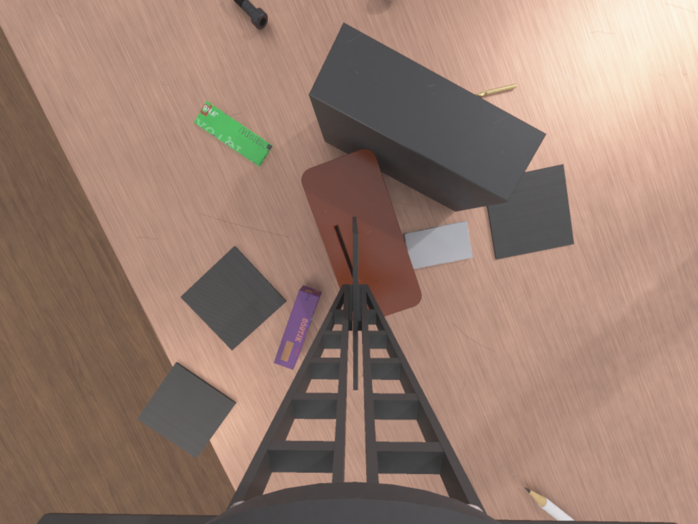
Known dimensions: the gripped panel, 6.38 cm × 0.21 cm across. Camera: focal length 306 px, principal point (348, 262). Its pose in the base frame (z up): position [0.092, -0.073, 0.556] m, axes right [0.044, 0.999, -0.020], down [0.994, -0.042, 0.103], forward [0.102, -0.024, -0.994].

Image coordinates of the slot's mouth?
(351, 270)
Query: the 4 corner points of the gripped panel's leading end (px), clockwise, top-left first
(352, 217), (356, 217), (356, 320), (352, 320)
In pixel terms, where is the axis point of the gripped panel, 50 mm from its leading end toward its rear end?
(355, 302)
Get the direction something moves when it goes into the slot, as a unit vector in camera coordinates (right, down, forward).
[0.02, -0.10, 0.99]
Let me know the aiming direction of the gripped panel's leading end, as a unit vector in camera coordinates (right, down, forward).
[0.01, -0.24, 0.97]
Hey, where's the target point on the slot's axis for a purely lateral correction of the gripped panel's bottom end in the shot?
(351, 276)
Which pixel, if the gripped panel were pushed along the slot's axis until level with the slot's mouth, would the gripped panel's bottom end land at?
(354, 265)
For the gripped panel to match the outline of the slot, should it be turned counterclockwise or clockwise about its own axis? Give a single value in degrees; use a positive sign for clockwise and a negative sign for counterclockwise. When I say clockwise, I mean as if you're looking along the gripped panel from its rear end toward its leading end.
-19.2
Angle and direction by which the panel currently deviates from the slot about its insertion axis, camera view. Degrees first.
19.2° clockwise
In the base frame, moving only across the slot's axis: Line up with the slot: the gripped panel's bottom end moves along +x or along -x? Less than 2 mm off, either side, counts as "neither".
+x
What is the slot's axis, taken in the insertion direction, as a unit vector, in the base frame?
[0.00, 0.00, -1.00]
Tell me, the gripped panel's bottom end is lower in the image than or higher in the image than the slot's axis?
higher
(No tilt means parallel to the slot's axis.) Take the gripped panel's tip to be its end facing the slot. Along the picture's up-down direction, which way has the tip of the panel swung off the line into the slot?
Upward
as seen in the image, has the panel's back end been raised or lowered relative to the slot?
it's been lowered.
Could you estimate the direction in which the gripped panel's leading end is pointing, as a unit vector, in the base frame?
[-0.14, 0.00, -0.99]
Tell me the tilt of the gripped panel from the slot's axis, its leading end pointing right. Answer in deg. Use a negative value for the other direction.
-0.5
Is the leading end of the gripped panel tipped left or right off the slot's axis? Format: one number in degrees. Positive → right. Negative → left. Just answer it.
-0.5
